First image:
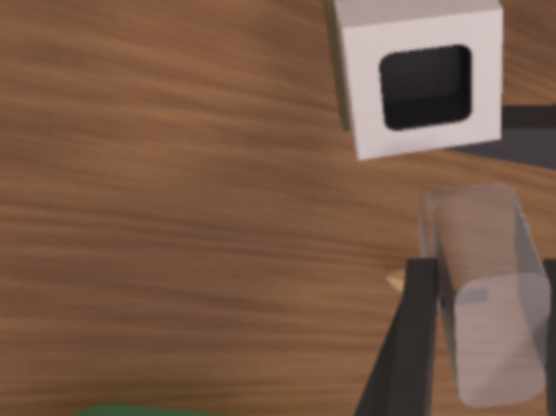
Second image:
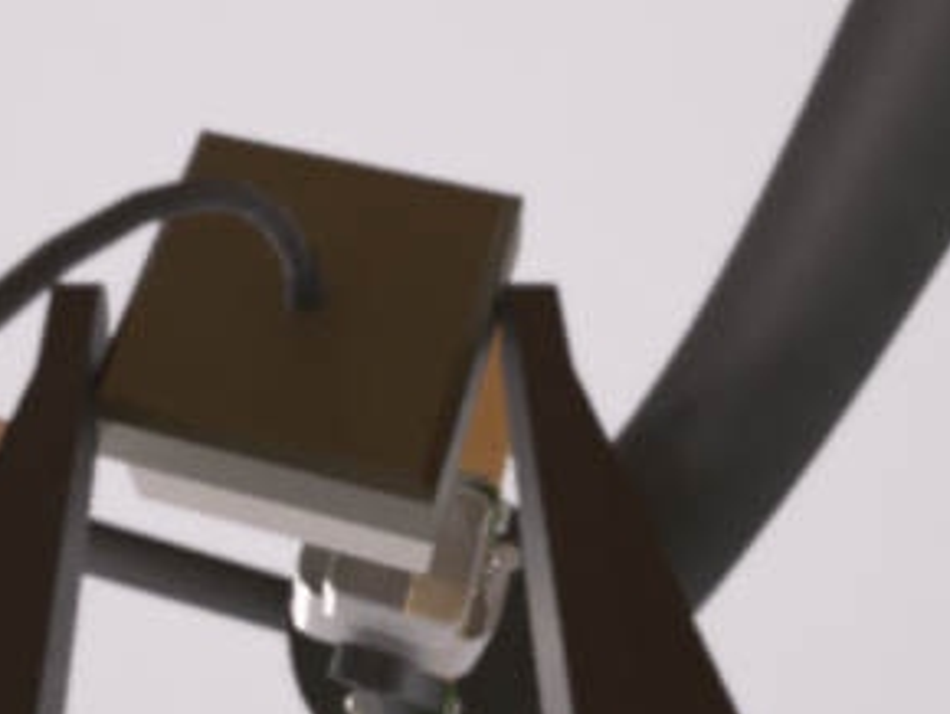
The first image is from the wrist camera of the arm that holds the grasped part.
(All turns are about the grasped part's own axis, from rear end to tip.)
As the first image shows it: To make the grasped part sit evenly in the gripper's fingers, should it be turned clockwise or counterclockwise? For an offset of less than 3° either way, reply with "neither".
neither
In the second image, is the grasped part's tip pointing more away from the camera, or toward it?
toward
